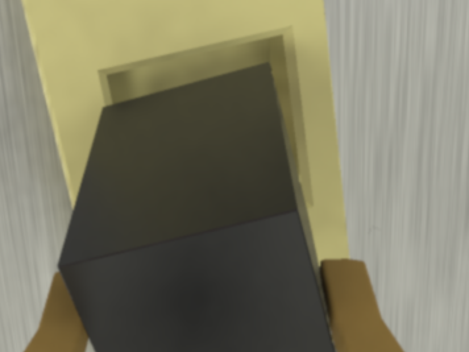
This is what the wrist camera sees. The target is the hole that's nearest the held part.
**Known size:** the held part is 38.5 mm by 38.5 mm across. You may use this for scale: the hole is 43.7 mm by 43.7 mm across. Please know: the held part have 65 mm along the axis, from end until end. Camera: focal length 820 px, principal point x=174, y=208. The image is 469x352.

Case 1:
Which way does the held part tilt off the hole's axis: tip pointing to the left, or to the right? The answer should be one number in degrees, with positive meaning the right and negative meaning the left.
+15
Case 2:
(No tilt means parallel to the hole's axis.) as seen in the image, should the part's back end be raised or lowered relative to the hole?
it should be raised.
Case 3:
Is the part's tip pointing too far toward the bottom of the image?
No
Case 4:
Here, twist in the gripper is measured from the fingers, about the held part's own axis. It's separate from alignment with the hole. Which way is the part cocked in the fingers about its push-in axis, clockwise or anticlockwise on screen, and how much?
anticlockwise, 13°
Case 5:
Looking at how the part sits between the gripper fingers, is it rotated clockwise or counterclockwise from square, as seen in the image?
Counterclockwise
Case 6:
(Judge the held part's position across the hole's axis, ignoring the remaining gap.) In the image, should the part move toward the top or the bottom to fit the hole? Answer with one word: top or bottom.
top
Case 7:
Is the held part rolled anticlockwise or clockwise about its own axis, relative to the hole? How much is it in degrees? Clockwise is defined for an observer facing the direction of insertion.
7 degrees anticlockwise
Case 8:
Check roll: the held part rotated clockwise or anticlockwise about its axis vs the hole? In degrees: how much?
7 degrees anticlockwise
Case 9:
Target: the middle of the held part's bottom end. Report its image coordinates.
x=207, y=159
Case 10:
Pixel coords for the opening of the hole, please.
x=212, y=142
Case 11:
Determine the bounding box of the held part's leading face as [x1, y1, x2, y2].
[102, 61, 307, 245]
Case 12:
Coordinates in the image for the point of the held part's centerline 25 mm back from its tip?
x=208, y=212
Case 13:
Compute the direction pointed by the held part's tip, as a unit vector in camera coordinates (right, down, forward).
[0.03, -0.49, 0.87]
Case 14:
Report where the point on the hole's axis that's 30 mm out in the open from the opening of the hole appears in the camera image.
x=249, y=183
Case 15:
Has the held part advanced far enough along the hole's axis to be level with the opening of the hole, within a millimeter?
no
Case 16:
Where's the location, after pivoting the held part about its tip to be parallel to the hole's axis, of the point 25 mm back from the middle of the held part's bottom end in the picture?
x=239, y=196
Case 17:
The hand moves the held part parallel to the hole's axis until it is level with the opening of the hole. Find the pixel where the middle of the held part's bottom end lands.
x=196, y=146
